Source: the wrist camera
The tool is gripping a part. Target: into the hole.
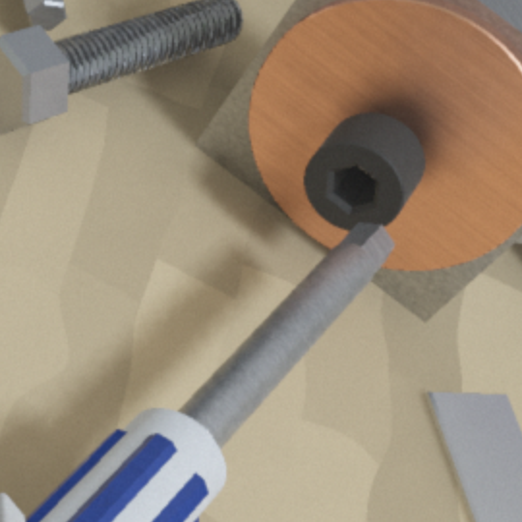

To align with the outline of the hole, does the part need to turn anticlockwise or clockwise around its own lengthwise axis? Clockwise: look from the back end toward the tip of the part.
anticlockwise

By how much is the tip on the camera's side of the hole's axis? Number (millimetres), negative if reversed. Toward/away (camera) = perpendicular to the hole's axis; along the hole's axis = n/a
-2.1

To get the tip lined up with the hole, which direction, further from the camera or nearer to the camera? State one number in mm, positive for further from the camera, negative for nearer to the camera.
-2.1

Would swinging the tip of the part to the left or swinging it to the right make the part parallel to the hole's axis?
left

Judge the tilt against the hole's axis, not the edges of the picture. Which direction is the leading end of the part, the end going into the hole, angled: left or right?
right

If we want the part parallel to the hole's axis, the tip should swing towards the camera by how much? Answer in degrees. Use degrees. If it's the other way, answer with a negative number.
1

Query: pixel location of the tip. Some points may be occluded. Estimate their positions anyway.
[373, 241]

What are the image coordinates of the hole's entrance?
[352, 189]

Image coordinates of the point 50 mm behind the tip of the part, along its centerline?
[251, 373]

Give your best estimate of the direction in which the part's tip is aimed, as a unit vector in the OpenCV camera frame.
[0.61, -0.55, 0.57]

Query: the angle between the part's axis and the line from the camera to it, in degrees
37°

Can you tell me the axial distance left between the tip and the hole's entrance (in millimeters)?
7.6 mm

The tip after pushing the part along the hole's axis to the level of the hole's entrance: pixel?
[386, 221]

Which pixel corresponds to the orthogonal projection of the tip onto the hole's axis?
[338, 208]

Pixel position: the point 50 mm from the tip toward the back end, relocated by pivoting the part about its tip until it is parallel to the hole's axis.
[271, 392]
